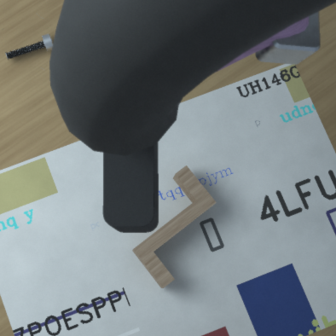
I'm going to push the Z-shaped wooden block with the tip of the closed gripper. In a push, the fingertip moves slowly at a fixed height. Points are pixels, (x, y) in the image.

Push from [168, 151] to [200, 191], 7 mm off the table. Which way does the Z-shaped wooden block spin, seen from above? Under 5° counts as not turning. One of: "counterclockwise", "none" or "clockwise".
clockwise

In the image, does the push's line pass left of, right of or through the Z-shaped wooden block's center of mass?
Right of it

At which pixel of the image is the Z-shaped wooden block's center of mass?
[173, 226]

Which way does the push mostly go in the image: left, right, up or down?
down
